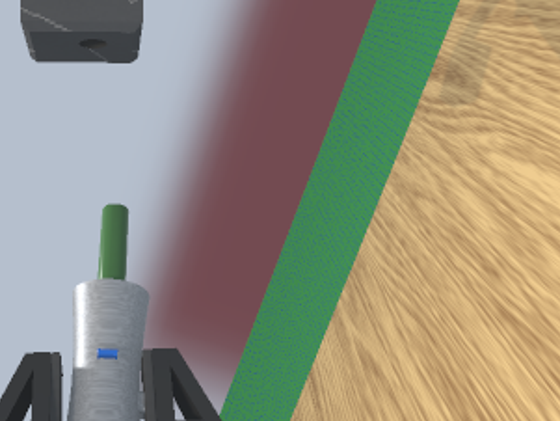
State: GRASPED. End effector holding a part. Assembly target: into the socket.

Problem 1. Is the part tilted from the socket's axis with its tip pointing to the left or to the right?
Right
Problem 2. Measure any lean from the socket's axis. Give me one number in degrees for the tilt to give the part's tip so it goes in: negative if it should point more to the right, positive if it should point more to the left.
+3°
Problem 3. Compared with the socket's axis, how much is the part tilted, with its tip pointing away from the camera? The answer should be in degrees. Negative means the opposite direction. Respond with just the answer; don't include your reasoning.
24
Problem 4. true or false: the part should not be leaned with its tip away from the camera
true
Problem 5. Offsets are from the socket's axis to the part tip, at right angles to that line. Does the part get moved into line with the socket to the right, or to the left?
left
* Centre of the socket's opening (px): (93, 43)
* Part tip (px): (115, 210)
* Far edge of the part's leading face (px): (115, 217)
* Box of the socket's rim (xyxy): [79, 39, 106, 48]
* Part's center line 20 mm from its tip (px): (108, 333)
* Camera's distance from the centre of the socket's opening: 13.0 cm
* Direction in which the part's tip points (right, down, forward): [0.05, -0.81, 0.59]
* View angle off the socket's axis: 71°
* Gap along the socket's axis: 27.1 mm
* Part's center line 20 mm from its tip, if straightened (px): (115, 344)
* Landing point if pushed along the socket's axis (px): (116, 42)
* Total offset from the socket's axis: 3.8 mm
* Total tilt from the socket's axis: 24°
